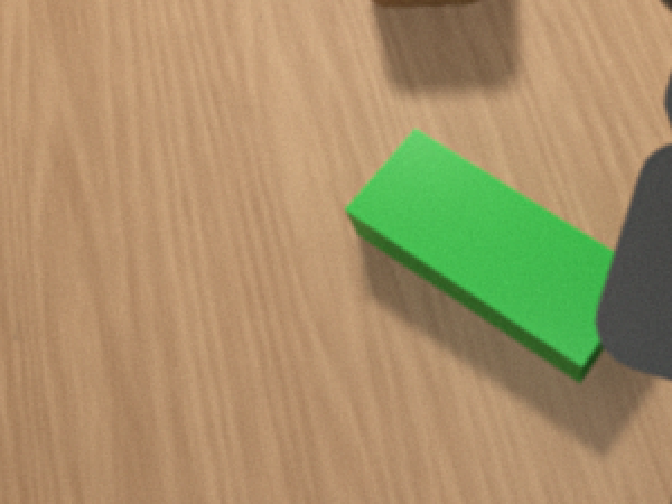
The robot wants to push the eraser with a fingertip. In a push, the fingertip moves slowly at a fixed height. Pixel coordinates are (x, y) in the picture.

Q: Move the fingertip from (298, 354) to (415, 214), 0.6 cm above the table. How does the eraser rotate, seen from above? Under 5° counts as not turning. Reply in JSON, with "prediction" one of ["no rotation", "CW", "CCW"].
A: {"prediction": "CW"}
